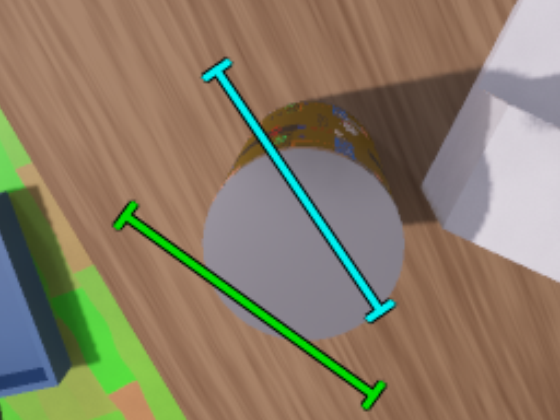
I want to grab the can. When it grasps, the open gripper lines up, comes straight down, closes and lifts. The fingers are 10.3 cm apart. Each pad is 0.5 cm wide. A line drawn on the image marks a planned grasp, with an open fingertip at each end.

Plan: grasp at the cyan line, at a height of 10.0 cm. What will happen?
It's held firmly, and lifts cleanly.
